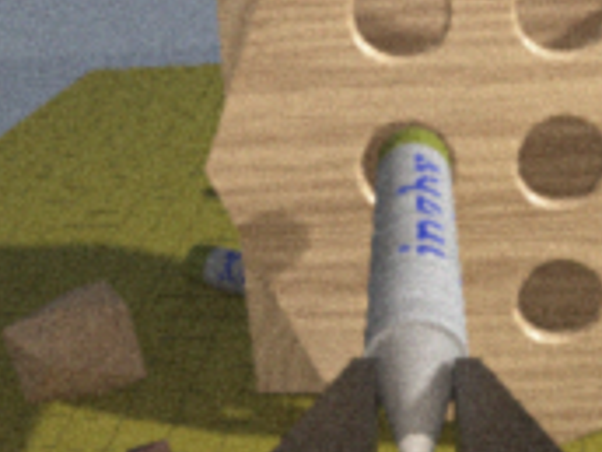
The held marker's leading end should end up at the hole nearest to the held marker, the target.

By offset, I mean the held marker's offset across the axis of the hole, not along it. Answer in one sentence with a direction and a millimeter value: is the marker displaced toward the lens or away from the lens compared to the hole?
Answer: It is displaced 6.2 mm toward the lens.
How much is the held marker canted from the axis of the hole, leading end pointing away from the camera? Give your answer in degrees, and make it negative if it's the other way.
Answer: -2.8
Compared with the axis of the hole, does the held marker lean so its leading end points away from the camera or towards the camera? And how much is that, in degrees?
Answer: 2.8° towards
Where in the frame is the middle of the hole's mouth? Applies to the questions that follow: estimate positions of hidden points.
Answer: (406, 168)
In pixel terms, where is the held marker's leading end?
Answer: (413, 159)
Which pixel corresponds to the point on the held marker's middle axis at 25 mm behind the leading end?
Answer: (413, 207)
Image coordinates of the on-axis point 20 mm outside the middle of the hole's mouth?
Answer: (406, 199)
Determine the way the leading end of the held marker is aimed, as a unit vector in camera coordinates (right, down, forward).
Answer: [0.01, -0.38, 0.92]
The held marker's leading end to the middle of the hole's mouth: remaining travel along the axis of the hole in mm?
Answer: 11.9 mm
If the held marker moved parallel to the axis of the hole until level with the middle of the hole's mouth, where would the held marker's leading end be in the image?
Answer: (412, 143)
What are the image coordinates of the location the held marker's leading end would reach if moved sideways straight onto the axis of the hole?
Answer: (406, 186)
